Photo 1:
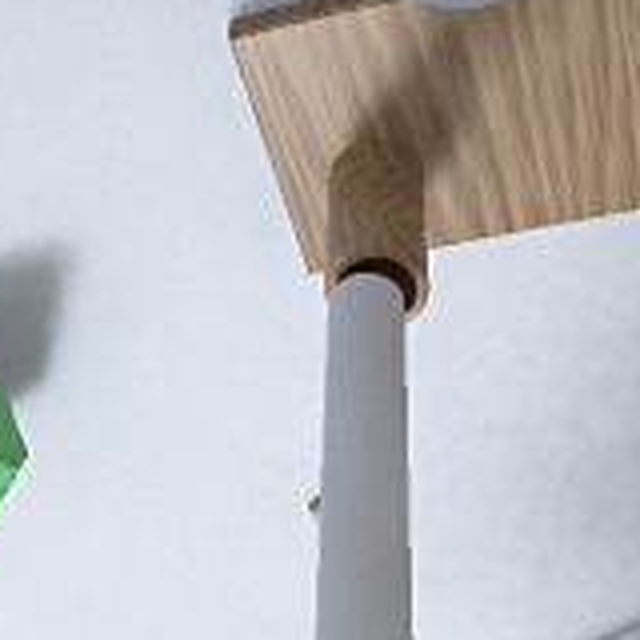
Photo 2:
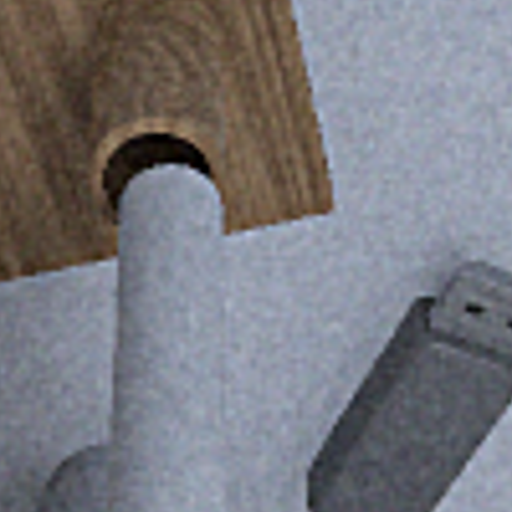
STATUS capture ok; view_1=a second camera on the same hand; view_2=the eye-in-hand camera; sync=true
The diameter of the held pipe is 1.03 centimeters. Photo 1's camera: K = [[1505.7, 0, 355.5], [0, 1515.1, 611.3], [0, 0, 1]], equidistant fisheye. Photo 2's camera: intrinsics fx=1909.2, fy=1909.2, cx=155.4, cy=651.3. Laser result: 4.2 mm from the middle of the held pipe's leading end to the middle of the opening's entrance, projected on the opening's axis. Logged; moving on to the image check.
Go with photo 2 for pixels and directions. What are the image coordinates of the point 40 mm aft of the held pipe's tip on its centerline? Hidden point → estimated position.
(168, 474)

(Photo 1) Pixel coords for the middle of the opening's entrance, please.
(376, 291)

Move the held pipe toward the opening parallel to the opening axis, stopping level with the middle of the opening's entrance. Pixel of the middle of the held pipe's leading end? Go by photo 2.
(170, 185)

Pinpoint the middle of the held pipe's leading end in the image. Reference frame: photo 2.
(170, 209)

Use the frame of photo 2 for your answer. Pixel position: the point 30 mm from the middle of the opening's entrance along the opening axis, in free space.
(154, 366)

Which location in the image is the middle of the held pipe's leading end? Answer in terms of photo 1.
(366, 305)

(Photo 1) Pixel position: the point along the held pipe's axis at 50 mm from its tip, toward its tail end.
(364, 576)

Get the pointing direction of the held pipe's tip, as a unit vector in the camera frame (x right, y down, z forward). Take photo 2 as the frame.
[0.01, -0.73, 0.68]

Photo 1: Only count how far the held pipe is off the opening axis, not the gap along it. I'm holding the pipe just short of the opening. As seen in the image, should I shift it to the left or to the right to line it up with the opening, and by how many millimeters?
To the right, 1.4 mm

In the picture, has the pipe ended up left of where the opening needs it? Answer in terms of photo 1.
Yes

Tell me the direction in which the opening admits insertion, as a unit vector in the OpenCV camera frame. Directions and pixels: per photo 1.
[0.01, -0.73, 0.68]

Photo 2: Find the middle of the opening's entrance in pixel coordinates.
(157, 181)

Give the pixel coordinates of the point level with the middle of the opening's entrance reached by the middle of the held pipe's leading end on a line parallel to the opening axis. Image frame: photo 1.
(366, 287)
